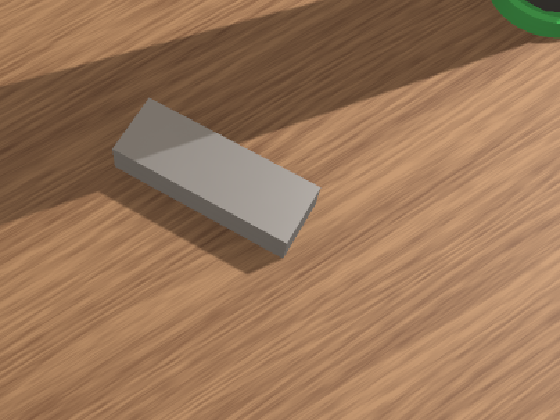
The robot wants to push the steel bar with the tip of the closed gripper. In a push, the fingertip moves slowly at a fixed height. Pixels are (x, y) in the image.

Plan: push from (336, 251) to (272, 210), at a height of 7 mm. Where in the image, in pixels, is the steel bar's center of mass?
(214, 176)

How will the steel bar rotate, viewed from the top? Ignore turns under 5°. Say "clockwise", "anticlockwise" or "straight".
straight
